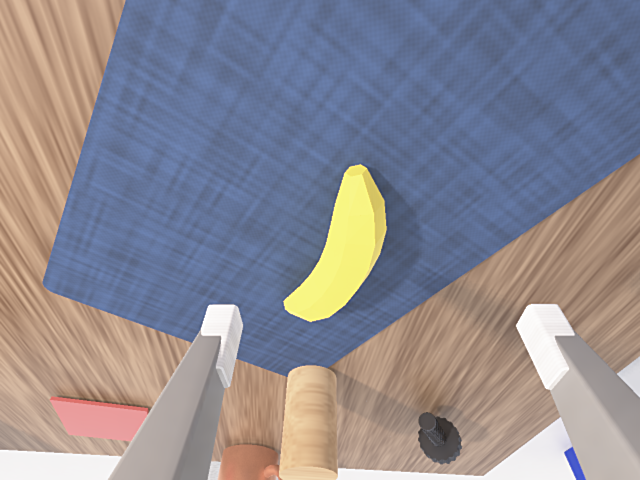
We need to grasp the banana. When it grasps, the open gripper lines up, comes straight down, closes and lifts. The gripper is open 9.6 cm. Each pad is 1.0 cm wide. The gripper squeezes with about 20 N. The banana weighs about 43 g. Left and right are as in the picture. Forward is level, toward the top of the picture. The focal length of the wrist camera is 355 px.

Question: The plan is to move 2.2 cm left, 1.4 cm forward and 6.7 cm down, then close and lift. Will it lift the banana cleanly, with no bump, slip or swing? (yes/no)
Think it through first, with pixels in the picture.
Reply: Open fingertips: (217, 178) and (424, 175)
Their height above the table: 0.7 cm
Way in: clear.
The fingers overlap it by 0.8 cm from their tips.
They meet a corner or a slope.
That's too steep for friction to hold.
Answer: no
